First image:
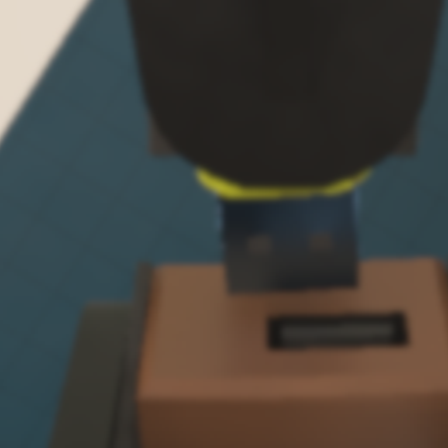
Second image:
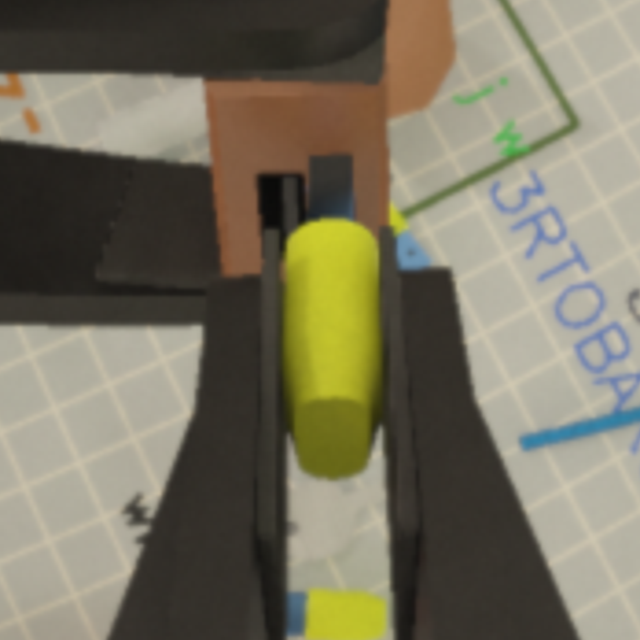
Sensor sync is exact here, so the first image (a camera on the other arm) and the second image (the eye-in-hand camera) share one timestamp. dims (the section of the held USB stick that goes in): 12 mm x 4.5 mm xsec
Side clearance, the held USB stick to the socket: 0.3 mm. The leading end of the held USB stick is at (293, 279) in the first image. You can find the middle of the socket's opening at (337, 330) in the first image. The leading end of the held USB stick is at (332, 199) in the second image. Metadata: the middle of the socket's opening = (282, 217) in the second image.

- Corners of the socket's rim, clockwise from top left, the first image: (265, 314), (406, 310), (411, 347), (265, 351)
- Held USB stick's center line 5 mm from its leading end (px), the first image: (290, 234)
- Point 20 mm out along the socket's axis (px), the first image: (338, 136)
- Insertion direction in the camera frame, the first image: [0.05, 0.91, 0.41]
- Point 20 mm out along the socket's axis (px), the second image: (279, 354)
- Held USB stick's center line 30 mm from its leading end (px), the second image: (332, 412)
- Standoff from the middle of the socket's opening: 2 mm
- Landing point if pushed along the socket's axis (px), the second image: (331, 188)
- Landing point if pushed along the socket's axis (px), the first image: (293, 294)
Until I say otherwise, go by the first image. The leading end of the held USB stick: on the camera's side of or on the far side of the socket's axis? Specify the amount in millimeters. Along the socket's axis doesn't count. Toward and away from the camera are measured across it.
Far side, 5 mm
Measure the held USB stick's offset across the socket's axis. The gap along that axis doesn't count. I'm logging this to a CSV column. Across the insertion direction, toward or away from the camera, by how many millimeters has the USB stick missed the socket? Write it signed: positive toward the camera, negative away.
-5
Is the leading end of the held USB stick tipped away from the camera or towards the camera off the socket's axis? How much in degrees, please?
Away, 1 degree
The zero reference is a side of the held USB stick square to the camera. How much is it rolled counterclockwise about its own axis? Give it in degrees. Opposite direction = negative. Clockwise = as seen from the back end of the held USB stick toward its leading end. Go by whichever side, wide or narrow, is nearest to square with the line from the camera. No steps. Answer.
-1
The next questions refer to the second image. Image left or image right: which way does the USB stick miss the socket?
Image right
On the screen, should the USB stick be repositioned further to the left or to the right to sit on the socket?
It should be repositioned further to the left.
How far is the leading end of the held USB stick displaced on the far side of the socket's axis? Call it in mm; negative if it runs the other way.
-4
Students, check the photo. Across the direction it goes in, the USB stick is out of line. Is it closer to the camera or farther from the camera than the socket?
Closer
